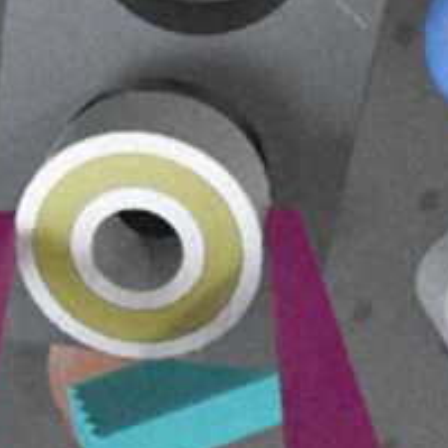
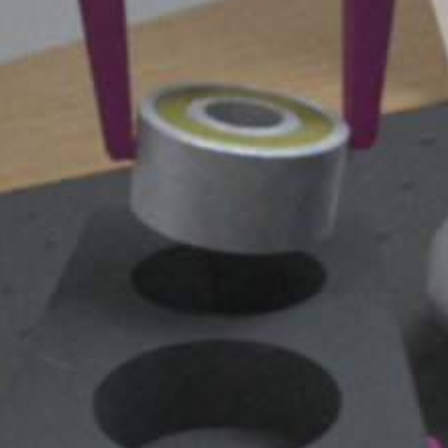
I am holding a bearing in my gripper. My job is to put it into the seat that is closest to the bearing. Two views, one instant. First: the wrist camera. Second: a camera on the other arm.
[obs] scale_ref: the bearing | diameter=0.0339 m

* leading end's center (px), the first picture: [155, 199]
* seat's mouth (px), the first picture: [160, 176]
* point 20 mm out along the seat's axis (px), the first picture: [157, 242]
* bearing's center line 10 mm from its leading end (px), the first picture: [144, 229]
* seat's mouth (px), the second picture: [228, 274]
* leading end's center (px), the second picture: [232, 207]
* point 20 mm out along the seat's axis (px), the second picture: [227, 164]
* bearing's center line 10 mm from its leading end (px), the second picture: [239, 151]
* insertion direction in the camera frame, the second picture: [0.00, 0.89, 0.45]
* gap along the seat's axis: 13.6 mm
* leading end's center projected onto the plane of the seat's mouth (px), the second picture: [233, 282]
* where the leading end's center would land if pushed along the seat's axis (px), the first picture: [157, 157]

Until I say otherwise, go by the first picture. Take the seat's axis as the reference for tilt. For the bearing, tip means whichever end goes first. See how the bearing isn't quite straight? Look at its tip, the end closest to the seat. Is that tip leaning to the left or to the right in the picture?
Right

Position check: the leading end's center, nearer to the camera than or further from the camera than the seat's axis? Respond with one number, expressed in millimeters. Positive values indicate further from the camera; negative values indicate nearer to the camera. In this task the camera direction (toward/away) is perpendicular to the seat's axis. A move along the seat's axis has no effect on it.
-3.5

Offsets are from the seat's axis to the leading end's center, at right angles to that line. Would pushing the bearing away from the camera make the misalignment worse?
No

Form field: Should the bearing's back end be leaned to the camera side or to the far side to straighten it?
The back end should be leaned 4° to the far side.

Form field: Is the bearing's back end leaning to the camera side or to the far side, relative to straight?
The back end leans 4° to the camera side.

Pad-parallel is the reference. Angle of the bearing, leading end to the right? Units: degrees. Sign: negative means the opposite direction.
7

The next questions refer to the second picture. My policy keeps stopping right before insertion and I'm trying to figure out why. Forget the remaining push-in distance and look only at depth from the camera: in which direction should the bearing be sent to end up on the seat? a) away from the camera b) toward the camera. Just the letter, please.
a

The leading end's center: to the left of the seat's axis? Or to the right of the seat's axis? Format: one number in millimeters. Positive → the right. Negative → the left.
0.8

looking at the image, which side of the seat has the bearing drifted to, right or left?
right

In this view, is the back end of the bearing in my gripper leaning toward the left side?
No
